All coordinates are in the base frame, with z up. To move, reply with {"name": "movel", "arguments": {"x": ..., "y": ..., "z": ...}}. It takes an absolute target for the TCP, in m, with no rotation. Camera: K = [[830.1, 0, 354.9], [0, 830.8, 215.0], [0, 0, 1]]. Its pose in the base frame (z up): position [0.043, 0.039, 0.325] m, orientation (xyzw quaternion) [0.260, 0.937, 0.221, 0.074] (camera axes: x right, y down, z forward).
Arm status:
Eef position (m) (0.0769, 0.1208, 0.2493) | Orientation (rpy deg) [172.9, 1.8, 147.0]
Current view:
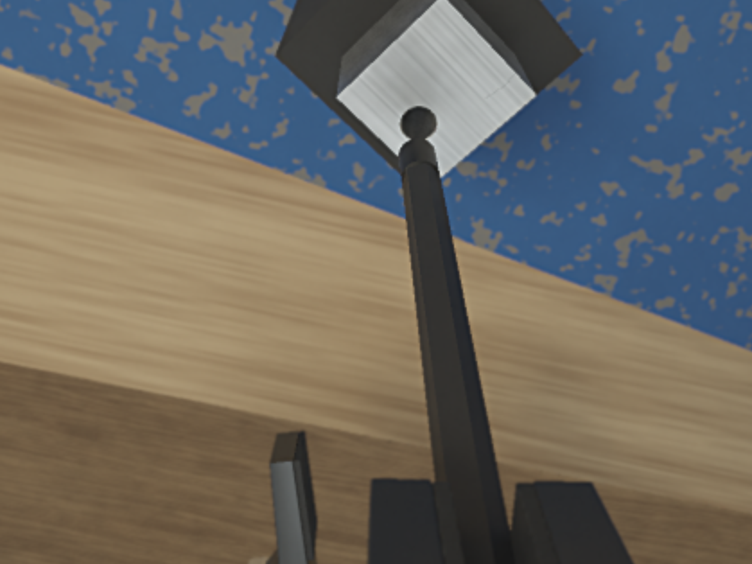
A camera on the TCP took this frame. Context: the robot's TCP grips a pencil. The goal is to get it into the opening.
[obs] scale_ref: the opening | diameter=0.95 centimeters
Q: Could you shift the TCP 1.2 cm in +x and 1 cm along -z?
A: {"name": "movel", "arguments": {"x": 0.0889, "y": 0.1208, "z": 0.2393}}
